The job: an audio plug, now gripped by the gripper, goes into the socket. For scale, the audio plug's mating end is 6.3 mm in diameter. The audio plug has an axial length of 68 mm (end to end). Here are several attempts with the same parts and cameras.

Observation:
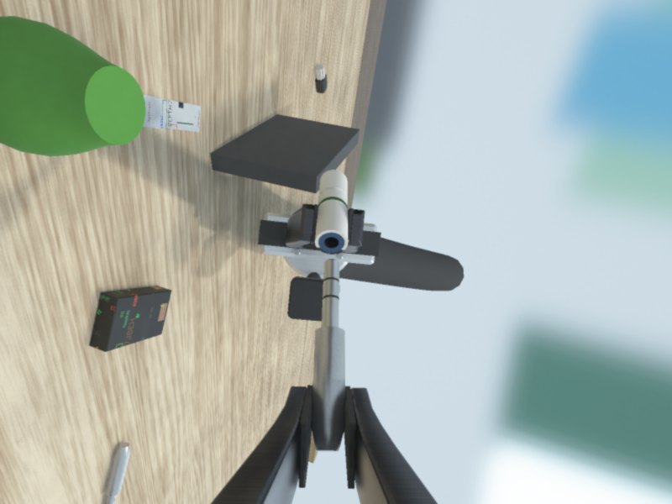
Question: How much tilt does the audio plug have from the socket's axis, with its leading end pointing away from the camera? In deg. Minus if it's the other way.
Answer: -14
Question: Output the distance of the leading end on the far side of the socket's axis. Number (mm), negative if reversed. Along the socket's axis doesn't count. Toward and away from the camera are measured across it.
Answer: -1.4
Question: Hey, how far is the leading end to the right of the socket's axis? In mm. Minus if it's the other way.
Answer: 0.4
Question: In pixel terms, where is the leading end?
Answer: x=331, y=261

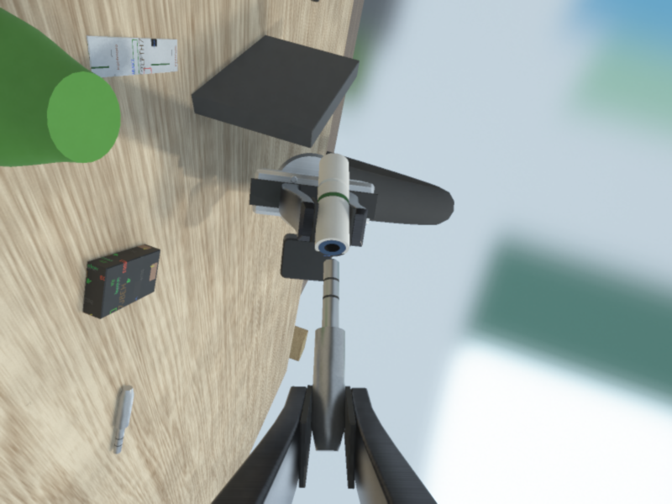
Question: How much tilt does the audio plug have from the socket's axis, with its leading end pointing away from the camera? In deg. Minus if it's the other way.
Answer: 0
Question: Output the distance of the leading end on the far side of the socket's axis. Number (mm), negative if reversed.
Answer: 0.0
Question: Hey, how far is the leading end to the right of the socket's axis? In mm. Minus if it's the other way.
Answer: 0.0
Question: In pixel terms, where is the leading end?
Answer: x=331, y=261

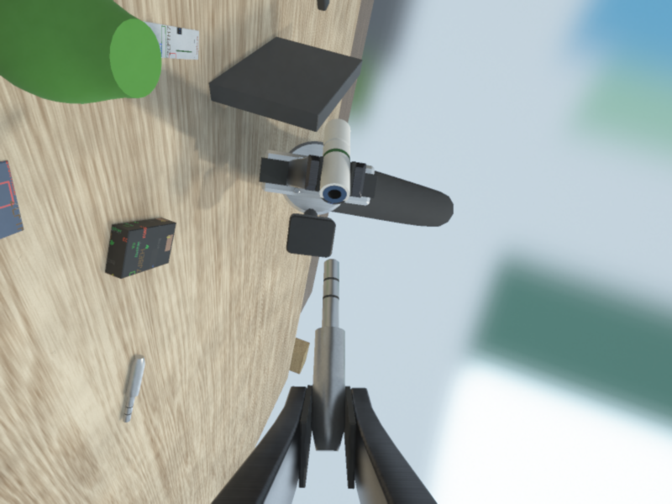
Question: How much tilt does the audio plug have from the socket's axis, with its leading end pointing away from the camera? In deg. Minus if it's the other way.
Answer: -3
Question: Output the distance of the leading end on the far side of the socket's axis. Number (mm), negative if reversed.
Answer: -2.6
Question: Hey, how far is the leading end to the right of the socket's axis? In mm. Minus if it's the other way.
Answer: 0.0
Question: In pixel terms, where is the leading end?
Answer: x=331, y=261

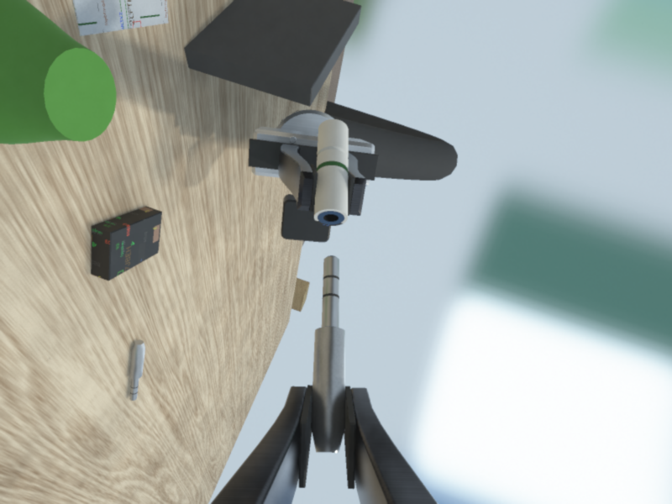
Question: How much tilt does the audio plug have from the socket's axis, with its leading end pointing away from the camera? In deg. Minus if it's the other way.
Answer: 4
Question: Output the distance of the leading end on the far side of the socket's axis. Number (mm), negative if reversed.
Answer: -1.9
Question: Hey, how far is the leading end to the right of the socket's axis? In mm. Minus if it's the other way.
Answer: 0.7
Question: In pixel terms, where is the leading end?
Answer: x=331, y=258

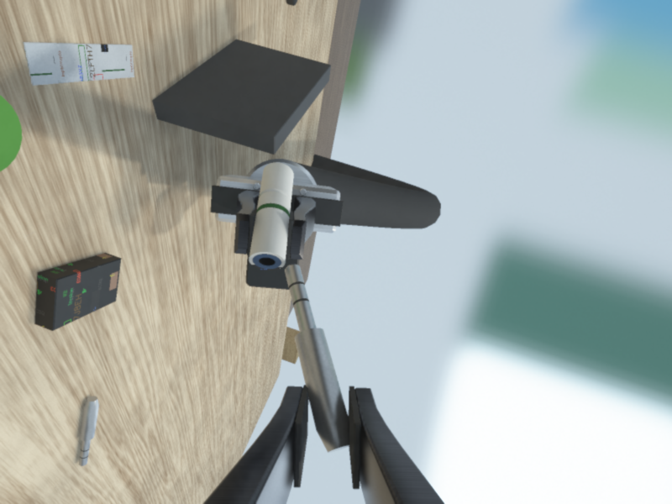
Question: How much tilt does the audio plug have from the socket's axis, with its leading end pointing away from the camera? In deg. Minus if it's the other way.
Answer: 4
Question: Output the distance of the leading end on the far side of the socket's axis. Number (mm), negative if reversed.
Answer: 1.2
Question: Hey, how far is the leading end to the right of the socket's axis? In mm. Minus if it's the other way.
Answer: 10.2
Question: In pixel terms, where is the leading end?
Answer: x=291, y=267
